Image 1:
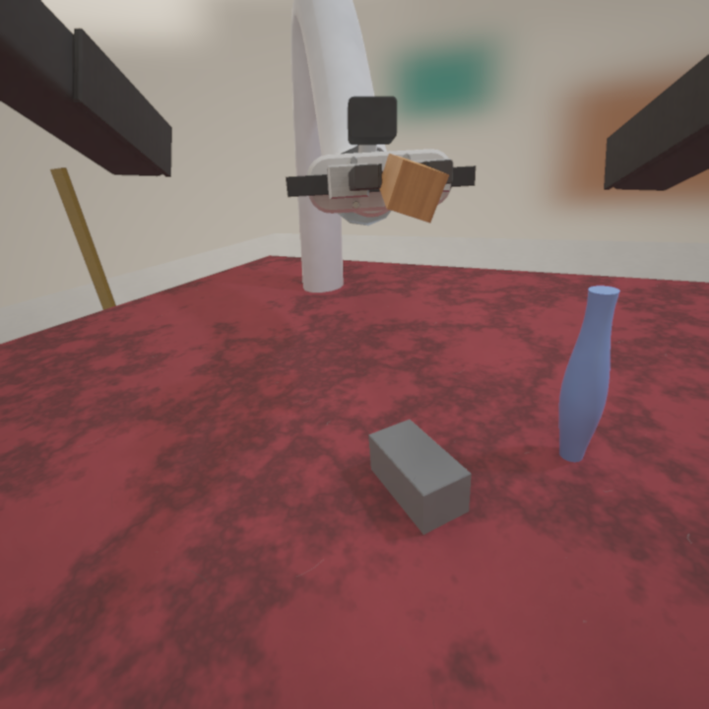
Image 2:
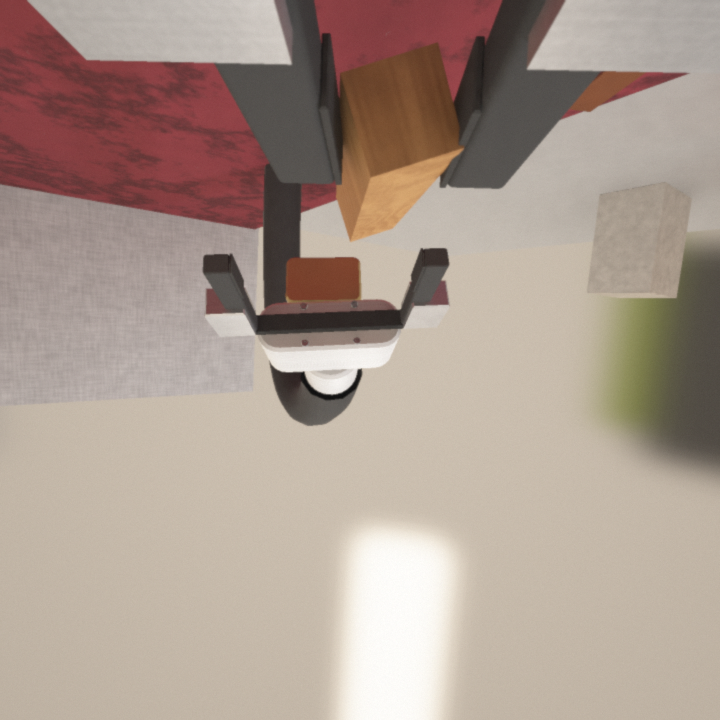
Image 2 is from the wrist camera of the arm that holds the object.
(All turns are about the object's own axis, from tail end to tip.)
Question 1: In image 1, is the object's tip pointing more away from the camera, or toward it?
toward
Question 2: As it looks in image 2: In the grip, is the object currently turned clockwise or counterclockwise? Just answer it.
counterclockwise
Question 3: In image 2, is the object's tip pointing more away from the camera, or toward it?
away
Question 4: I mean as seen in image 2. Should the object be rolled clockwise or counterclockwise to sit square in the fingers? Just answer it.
clockwise
